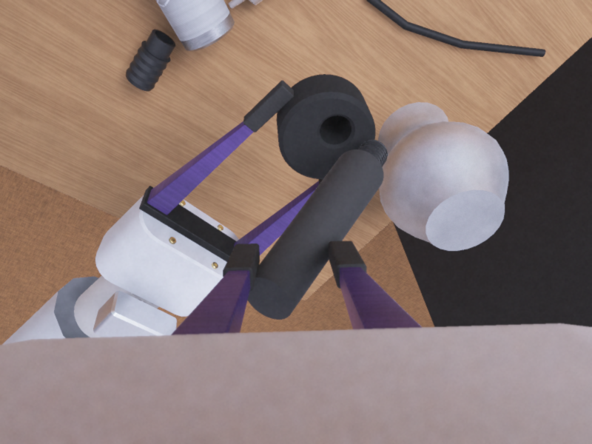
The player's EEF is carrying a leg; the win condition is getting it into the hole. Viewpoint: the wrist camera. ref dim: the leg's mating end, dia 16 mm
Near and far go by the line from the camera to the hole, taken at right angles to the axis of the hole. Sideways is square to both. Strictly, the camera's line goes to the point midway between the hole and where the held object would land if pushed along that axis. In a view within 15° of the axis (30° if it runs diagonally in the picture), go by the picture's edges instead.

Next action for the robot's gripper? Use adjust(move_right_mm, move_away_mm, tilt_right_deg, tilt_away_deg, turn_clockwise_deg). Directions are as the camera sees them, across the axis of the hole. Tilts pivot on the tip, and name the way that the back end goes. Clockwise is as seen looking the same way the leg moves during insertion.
adjust(-14.8, -15.7, 26, 15, 0)
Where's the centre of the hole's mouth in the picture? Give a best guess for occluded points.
[336, 131]
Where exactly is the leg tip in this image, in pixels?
[373, 152]
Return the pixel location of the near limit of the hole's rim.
[330, 118]
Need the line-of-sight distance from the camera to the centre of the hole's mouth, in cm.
23.9 cm
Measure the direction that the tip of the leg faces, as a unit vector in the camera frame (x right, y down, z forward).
[0.44, -0.54, 0.72]
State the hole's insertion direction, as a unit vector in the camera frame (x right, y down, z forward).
[-0.07, -0.64, 0.77]
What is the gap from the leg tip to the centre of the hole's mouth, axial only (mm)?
8 mm
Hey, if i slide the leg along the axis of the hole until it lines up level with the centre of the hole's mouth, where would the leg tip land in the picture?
[370, 145]
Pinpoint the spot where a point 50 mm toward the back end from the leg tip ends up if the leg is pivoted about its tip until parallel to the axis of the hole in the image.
[397, 210]
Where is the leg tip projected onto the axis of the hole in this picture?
[338, 138]
